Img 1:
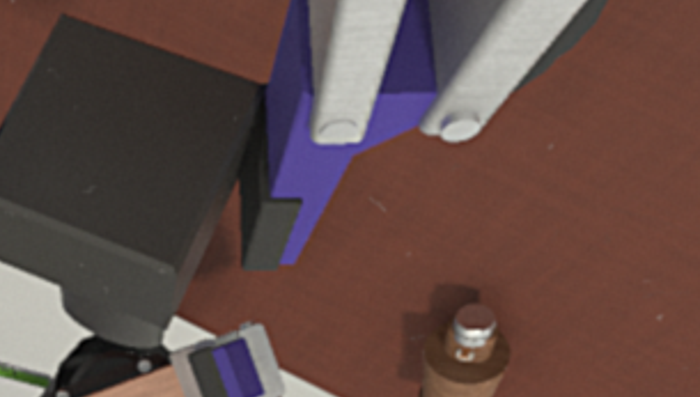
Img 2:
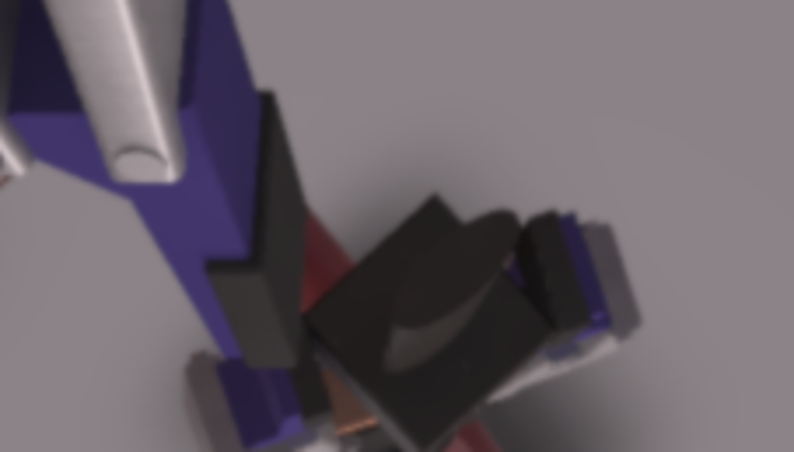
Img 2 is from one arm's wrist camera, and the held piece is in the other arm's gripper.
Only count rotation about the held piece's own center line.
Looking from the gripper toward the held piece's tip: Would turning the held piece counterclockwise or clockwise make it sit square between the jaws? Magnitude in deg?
counterclockwise, 24°

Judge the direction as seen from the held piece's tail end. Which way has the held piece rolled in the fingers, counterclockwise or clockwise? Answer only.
clockwise

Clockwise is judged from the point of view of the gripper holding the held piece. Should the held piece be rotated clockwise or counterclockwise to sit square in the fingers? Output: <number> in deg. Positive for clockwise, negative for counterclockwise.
-24

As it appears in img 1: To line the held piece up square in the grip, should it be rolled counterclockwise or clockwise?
counterclockwise
